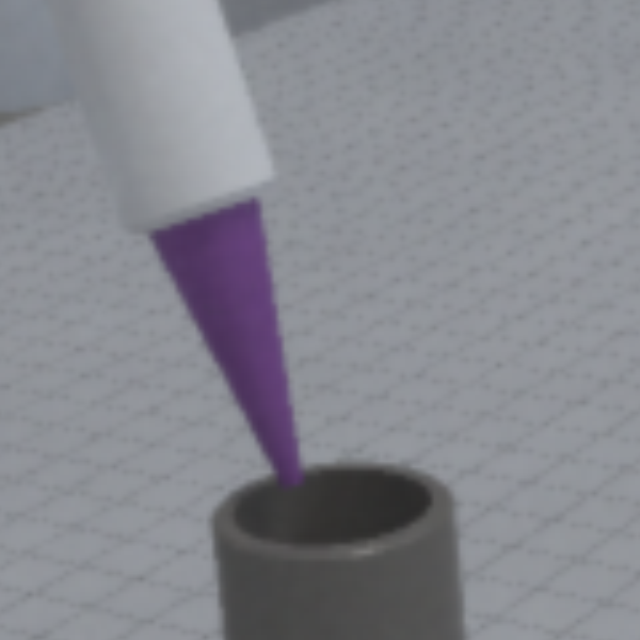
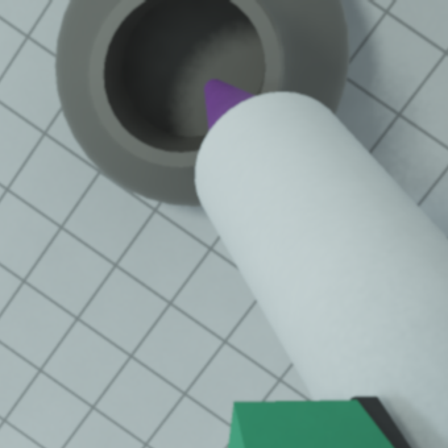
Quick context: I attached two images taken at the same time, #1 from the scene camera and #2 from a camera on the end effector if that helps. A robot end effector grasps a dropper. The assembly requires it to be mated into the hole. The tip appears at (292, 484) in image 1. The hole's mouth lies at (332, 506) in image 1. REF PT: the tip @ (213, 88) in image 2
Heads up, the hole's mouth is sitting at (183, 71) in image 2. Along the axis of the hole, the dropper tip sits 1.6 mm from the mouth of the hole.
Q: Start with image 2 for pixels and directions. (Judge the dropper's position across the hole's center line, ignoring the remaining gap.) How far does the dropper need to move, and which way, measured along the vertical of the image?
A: 2 mm toward the top
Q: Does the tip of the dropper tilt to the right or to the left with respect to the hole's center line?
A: Left
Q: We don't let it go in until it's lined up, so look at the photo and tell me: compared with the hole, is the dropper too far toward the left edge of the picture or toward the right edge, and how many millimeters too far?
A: Toward the right edge, 3 mm
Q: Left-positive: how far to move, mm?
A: 3 mm
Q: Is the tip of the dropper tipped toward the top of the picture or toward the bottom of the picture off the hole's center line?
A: Up
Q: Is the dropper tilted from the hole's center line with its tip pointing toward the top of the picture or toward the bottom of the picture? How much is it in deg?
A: Up, 14°
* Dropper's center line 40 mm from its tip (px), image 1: (149, 54)
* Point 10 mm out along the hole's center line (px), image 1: (322, 399)
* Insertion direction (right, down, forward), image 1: [0.09, 0.96, 0.27]
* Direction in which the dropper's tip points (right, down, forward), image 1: [0.32, 0.95, 0.01]
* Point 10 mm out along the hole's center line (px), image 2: (178, 74)
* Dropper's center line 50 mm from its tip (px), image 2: (342, 265)
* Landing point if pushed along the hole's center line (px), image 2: (214, 87)
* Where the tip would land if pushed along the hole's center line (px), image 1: (294, 501)
